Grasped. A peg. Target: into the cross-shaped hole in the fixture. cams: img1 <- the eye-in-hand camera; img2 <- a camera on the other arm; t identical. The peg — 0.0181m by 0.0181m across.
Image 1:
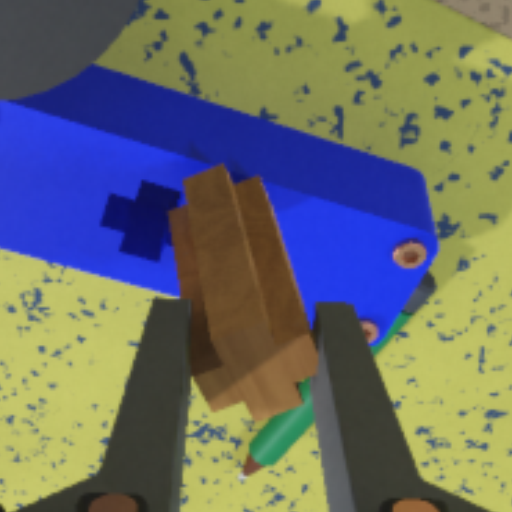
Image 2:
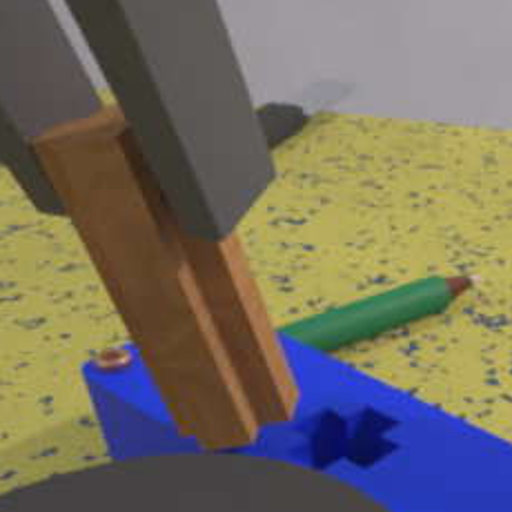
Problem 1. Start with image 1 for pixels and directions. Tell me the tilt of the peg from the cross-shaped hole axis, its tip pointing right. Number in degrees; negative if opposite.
-9.1
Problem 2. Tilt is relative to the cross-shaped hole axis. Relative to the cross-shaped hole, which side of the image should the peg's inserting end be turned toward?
Right
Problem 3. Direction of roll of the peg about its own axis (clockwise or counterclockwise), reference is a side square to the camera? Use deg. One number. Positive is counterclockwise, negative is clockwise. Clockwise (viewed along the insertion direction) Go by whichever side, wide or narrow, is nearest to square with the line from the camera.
10.2
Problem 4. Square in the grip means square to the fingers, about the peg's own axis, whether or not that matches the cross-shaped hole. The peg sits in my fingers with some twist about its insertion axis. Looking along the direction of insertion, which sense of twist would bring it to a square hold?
Clockwise
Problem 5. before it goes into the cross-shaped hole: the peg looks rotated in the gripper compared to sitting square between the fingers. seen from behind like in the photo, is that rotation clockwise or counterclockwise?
counterclockwise
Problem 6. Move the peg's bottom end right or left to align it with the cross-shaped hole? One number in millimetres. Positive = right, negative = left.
-13.0
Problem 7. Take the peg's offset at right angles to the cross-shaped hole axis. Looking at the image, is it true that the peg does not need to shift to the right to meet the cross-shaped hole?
Yes
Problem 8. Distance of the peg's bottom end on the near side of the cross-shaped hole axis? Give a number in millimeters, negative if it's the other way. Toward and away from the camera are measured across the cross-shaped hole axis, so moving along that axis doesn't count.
9.2
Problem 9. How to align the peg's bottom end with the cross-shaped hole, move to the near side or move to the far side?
far side
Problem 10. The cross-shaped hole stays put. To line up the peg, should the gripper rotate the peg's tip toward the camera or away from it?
Rotate the tip 5.5° toward the camera.
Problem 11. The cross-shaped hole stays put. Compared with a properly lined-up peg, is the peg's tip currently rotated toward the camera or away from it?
The tip is rotated 5.5° away from the camera.
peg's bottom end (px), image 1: [221, 210]
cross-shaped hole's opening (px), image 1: [150, 222]
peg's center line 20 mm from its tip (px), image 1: [235, 272]
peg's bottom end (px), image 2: [241, 415]
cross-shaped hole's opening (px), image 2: [344, 437]
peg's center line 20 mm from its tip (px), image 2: [191, 303]
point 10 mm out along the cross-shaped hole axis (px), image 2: [337, 385]
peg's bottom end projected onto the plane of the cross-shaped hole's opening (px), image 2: [247, 442]
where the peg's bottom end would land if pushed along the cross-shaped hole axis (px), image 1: [222, 193]
